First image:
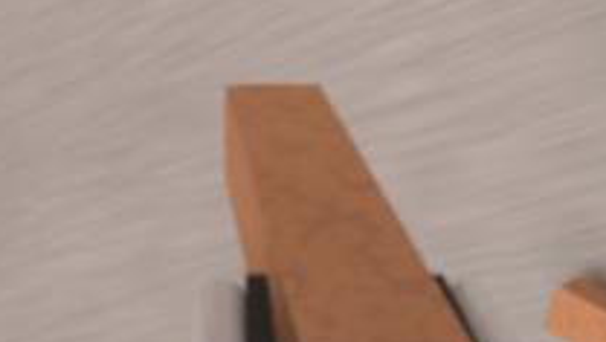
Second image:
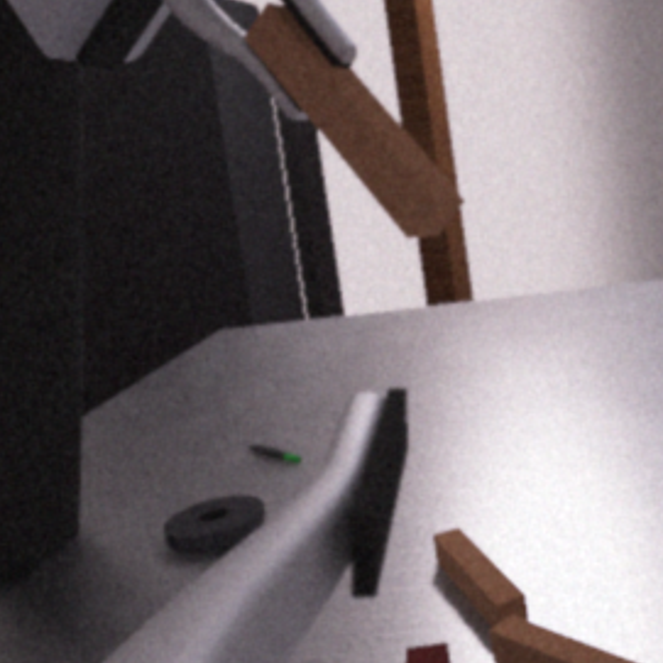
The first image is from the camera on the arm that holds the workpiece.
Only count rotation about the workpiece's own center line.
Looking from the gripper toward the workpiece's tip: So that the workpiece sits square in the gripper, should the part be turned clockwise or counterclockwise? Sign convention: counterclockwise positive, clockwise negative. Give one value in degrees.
0
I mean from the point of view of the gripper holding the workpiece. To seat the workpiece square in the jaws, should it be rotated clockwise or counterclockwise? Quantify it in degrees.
0°
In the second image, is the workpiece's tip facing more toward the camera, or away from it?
Toward
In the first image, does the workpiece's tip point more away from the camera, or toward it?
Away
